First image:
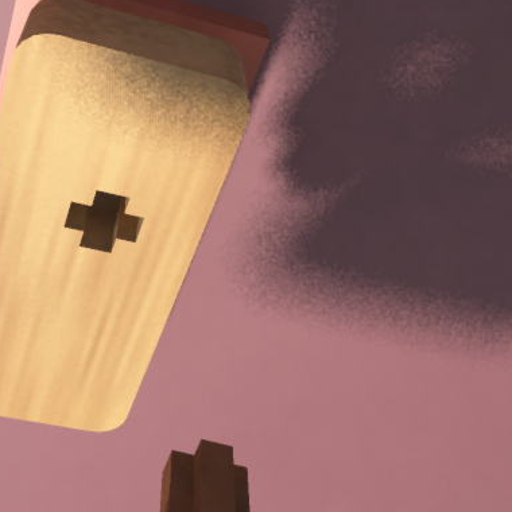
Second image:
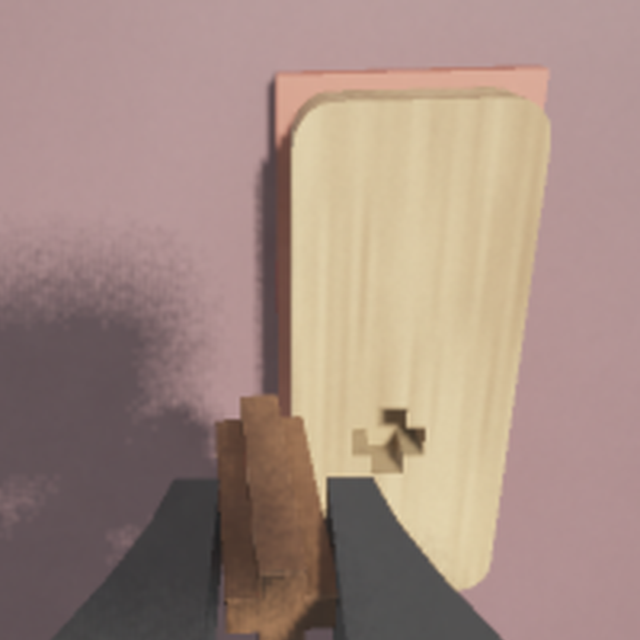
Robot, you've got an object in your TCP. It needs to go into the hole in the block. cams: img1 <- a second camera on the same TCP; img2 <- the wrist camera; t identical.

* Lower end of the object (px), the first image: (204, 467)
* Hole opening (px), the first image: (104, 222)
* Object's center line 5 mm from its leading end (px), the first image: (204, 500)
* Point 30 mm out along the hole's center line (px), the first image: (85, 381)
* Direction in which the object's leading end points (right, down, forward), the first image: [0.00, -0.41, 0.91]
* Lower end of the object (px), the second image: (258, 432)
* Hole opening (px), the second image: (388, 441)
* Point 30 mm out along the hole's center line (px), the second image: (414, 542)
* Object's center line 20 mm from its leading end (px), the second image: (271, 527)
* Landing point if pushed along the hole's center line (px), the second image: (260, 352)
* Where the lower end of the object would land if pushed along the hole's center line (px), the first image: (198, 315)

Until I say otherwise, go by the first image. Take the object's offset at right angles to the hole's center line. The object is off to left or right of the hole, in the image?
Right

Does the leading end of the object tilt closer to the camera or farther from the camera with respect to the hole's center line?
Farther

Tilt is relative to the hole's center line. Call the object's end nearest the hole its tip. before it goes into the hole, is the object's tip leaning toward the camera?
no

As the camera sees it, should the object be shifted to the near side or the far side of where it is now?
the near side

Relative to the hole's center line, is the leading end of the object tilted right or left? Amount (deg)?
3° right

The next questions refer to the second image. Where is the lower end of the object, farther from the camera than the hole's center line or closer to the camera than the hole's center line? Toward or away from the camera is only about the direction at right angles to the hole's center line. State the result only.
Closer

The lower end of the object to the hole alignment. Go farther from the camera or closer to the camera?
Farther

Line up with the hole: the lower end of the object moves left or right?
Right
